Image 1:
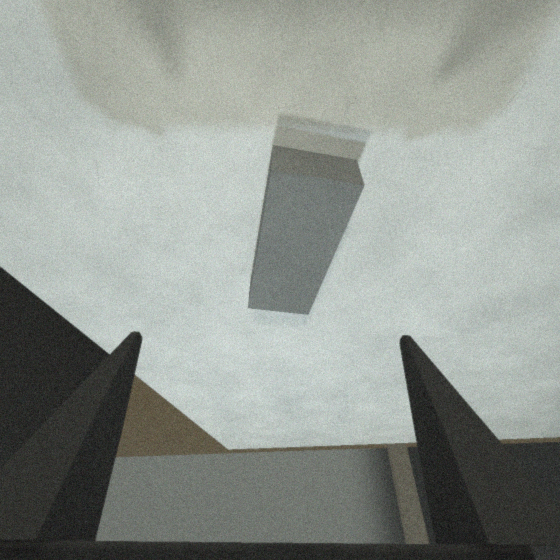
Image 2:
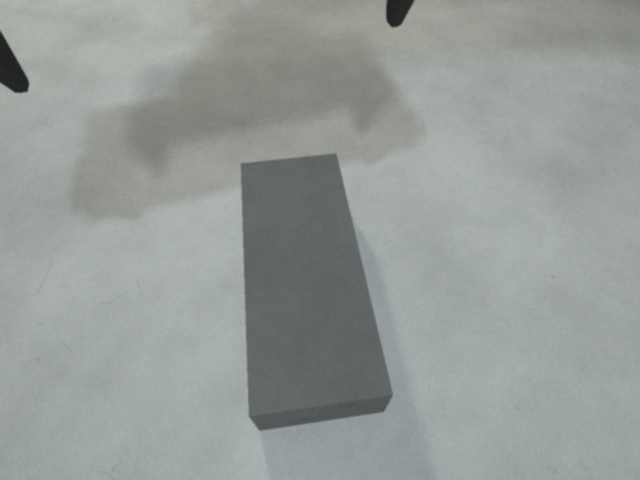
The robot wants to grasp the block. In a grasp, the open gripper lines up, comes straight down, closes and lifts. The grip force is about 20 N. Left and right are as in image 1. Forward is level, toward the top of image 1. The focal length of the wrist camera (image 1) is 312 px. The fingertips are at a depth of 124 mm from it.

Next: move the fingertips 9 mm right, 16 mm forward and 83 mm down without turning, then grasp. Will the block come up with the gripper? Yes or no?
Yes

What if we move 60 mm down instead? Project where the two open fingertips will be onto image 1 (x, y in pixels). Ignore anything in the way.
[175, 233] and [372, 236]

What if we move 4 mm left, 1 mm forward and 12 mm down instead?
[138, 307] and [383, 310]

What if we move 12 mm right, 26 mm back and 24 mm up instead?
[173, 417] and [425, 420]

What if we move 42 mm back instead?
[169, 378] and [376, 380]
